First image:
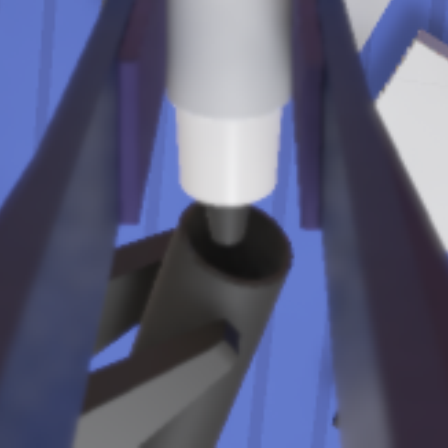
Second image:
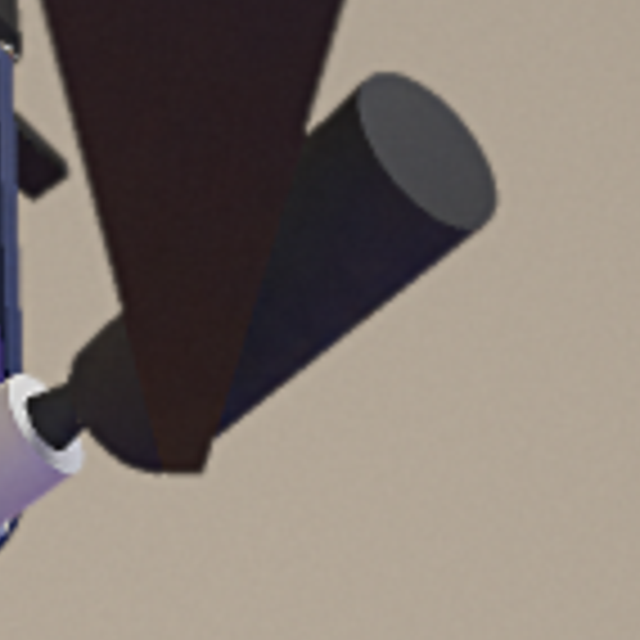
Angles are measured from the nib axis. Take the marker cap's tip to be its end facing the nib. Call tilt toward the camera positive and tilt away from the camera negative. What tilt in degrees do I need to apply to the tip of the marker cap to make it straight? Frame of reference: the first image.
-11°
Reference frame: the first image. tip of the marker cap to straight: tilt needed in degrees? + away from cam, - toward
+11°
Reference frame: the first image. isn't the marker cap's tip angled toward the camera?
yes
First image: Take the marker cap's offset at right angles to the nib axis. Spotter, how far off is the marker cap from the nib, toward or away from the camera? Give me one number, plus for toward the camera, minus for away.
-4.7 mm
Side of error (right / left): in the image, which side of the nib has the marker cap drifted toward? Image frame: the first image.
Right
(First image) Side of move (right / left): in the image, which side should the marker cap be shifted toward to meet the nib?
Left
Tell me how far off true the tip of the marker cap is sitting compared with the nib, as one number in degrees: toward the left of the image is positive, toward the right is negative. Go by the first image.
-17°
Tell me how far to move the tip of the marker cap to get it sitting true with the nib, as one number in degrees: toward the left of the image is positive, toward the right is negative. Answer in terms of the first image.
17°
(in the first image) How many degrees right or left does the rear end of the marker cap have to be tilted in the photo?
17° right.
